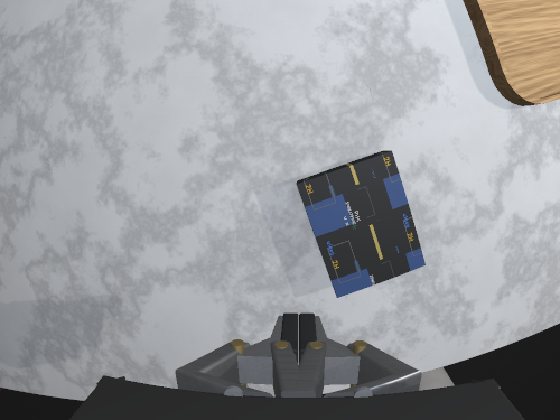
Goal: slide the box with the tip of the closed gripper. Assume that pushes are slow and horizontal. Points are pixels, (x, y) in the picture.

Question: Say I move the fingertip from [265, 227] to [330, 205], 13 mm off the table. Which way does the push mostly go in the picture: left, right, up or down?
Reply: right

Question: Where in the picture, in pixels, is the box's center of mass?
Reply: [361, 223]

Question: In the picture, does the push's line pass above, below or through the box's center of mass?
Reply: Above it

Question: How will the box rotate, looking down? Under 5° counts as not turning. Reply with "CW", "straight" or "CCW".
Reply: CW
